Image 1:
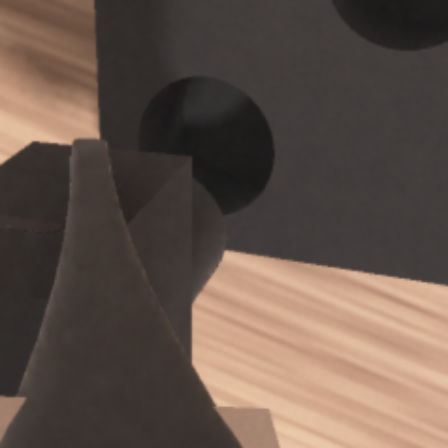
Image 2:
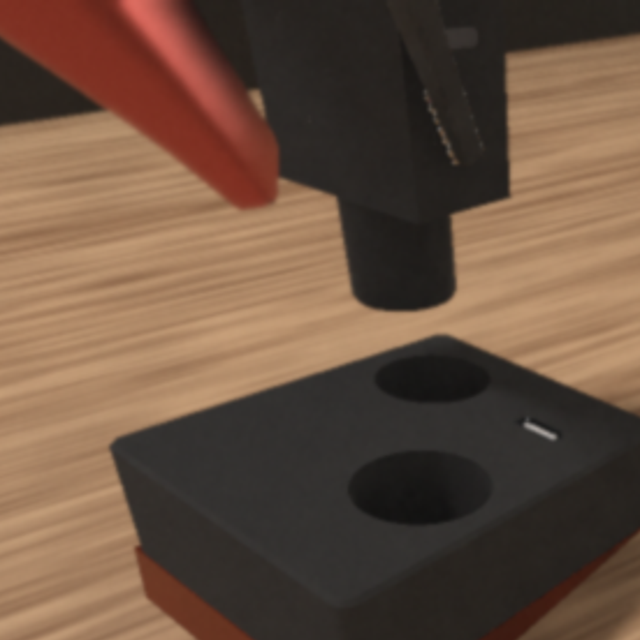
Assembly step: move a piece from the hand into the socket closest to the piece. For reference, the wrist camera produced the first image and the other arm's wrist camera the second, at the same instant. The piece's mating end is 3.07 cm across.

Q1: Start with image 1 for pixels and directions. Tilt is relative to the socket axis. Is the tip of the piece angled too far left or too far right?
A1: Too far left
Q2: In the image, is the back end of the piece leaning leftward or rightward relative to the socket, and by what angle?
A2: Rightward, 3.7°
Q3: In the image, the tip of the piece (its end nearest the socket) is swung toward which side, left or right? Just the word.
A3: left
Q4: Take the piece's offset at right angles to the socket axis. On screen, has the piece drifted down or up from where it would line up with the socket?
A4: Down
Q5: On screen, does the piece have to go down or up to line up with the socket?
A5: Up
